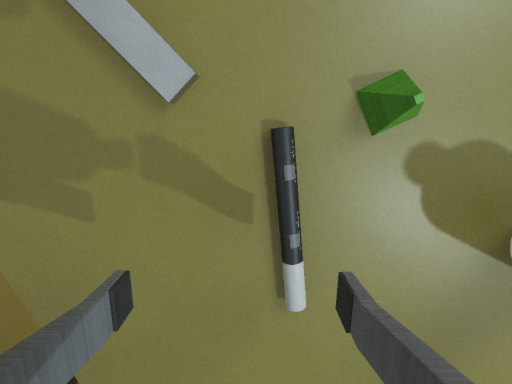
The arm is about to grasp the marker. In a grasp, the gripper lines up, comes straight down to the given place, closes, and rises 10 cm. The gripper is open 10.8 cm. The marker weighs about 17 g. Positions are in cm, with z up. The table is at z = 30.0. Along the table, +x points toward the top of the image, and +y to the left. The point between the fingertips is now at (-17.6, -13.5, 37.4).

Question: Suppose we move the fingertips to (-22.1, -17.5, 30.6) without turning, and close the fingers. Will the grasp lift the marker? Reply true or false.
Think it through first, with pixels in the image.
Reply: Open fingertips: (224, 289) and (358, 290)
Their height above the table: 0.6 cm
Way in: clear.
The fingers overlap it by 1.0 cm from their tips.
Width at the pads: 1.7 cm
Once gripped, the pads press on it head-on.
Weight: about 17 g
Center of mass: (289, 223), 5.8 cm horizontally from the middle of where it's gripped
The pads can hold that.
Answer: true
